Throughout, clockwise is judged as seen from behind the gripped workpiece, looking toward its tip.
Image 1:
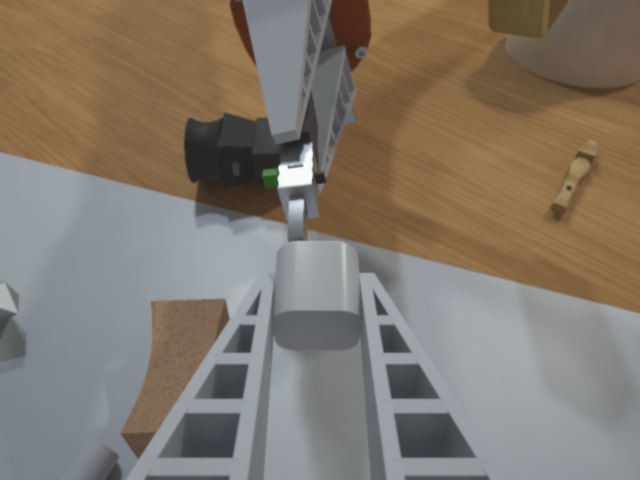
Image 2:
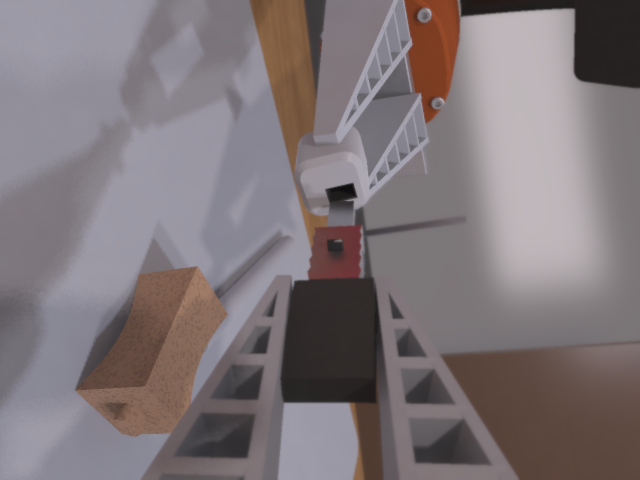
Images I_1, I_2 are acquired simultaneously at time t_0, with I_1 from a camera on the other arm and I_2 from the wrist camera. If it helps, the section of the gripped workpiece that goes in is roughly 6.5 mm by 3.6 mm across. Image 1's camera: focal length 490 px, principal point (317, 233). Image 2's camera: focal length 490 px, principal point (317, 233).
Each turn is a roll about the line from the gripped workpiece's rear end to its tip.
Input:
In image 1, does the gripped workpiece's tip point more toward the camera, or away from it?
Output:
toward

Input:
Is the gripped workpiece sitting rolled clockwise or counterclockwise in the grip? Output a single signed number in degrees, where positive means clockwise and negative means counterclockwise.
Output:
-7

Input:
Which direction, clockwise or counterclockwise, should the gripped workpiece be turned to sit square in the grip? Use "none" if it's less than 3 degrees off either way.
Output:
clockwise
